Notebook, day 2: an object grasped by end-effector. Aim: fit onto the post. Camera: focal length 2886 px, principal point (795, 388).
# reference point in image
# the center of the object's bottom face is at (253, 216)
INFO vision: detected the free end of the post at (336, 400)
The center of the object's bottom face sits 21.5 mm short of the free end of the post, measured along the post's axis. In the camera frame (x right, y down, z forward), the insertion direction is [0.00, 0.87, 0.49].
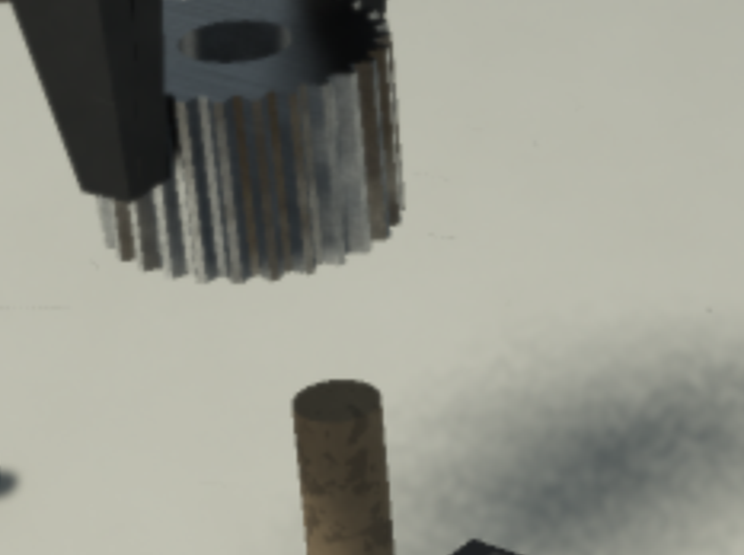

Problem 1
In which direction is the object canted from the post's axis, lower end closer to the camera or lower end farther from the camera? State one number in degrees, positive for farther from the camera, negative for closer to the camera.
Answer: 0.0
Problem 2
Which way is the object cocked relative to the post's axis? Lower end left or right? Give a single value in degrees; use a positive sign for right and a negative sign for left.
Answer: 0.0
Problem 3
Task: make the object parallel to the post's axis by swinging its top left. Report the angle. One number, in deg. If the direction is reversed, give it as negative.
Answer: 0.0
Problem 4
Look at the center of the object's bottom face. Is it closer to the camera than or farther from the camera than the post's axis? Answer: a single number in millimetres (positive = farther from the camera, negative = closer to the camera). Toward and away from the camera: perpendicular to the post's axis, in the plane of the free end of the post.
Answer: -6.6
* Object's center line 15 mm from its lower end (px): (235, 46)
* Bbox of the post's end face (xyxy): [291, 379, 381, 422]
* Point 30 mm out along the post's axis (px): (307, 85)
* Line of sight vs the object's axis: 64.9°
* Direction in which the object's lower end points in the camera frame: [0.00, 0.87, 0.49]
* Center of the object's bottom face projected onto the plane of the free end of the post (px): (278, 443)
